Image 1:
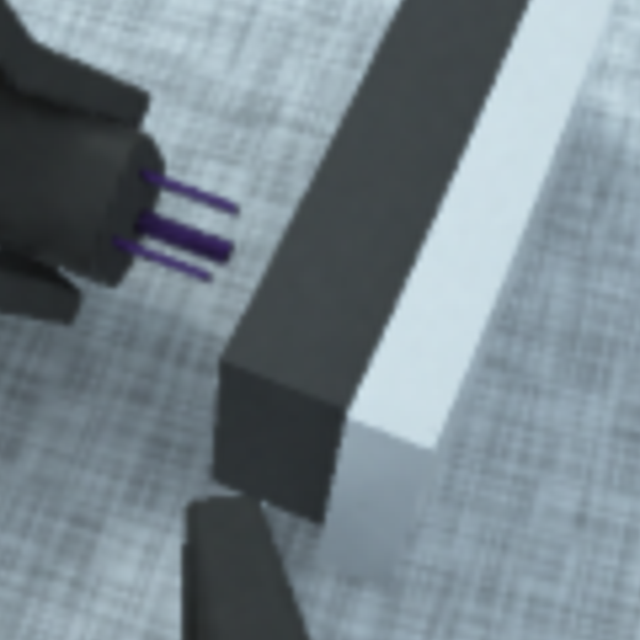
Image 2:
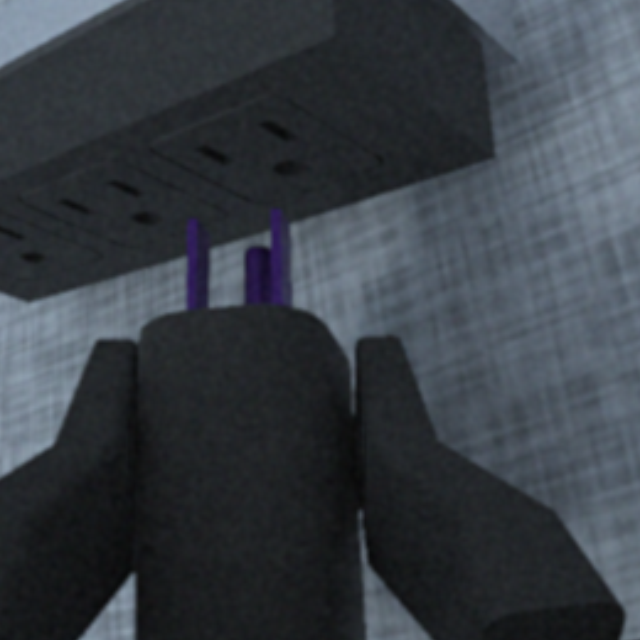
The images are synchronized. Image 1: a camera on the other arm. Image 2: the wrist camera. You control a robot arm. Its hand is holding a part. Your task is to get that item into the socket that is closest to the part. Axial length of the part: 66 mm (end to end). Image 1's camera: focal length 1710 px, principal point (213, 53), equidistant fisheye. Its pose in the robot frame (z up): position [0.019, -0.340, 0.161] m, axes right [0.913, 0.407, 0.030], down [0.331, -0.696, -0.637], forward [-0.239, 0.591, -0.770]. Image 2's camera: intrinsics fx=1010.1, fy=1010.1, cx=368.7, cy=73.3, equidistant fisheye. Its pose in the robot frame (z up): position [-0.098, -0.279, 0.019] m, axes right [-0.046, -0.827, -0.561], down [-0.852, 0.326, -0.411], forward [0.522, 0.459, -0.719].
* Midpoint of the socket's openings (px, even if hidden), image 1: (280, 290)
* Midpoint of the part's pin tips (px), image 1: (228, 249)
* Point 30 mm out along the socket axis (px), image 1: (123, 228)
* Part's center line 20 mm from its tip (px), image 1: (123, 210)
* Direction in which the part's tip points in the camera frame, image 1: [0.92, 0.33, -0.20]
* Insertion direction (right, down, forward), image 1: [0.91, 0.33, -0.24]
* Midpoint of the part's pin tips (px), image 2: (249, 234)
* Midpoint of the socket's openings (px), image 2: (267, 155)
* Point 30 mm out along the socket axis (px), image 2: (268, 341)
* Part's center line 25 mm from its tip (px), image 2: (250, 391)
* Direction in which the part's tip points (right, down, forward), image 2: [-0.06, -0.83, 0.56]
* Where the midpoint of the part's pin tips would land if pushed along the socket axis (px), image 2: (249, 166)
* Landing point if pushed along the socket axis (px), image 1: (290, 273)

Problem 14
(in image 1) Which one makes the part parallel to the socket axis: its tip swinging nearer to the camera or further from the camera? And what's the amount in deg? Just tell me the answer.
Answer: 2 deg nearer

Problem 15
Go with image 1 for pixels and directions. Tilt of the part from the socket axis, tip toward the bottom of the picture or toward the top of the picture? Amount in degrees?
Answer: 1 deg up

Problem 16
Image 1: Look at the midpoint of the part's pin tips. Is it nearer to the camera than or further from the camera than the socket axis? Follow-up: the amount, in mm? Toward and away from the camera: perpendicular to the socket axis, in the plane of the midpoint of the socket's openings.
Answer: 3 mm further

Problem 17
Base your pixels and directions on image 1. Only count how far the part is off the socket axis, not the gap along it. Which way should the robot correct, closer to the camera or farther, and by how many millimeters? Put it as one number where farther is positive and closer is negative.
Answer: -3 mm

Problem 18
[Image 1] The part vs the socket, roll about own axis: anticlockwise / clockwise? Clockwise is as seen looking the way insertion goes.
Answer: Clockwise

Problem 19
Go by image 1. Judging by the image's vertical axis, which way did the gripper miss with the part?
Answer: Up
